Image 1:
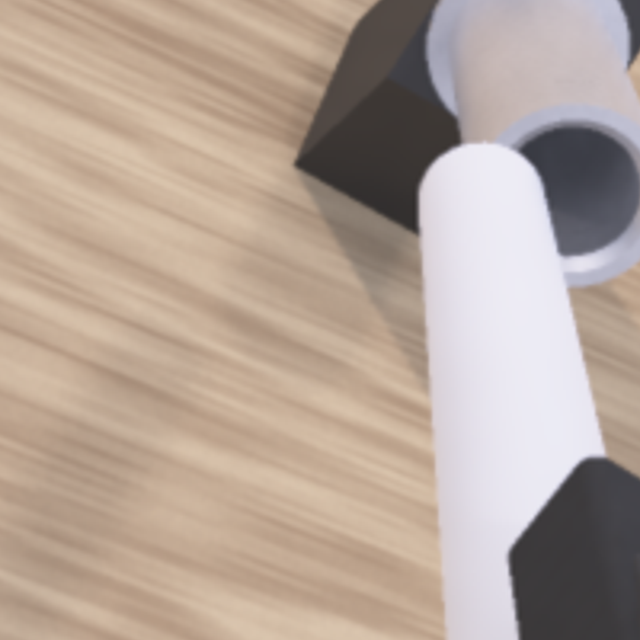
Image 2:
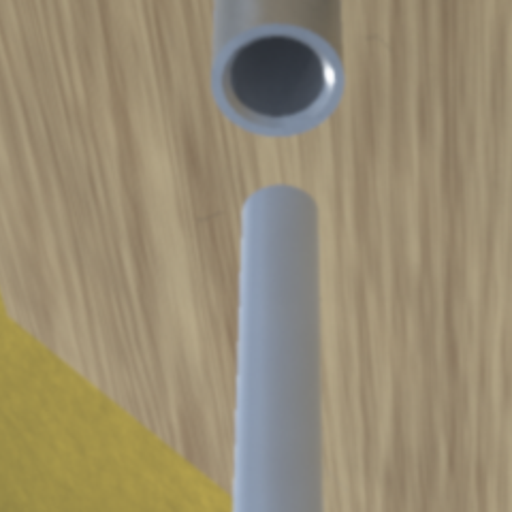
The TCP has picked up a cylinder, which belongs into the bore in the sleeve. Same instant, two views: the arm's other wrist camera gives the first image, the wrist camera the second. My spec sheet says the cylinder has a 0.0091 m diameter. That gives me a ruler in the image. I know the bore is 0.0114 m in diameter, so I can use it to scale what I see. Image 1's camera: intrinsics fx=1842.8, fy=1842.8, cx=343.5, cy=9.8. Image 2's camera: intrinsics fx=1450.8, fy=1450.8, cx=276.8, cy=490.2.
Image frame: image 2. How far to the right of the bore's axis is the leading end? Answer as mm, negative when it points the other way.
0.4
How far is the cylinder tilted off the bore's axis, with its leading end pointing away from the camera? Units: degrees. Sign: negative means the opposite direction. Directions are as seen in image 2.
-1
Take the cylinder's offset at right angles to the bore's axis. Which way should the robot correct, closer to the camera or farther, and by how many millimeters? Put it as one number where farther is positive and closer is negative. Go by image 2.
-9.6 mm
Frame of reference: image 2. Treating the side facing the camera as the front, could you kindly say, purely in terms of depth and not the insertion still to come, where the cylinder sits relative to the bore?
Behind it
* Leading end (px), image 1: (481, 201)
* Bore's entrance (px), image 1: (572, 197)
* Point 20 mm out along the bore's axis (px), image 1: (606, 312)
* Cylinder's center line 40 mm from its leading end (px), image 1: (525, 500)
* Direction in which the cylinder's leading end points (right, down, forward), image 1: [0.01, -0.29, 0.96]
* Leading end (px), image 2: (280, 214)
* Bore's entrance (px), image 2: (277, 82)
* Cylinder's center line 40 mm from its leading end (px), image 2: (278, 481)
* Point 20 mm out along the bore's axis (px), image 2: (277, 192)
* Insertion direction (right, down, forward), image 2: [0.00, -0.78, 0.62]
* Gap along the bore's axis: 12.4 mm
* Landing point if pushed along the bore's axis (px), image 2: (280, 148)
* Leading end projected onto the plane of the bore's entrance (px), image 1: (470, 138)
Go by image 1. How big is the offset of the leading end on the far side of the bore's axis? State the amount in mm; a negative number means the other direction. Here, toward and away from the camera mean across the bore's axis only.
-6.9
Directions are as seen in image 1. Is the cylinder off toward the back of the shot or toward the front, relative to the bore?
Toward the front
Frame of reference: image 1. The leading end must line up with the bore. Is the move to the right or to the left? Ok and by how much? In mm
Right, 6.8 mm
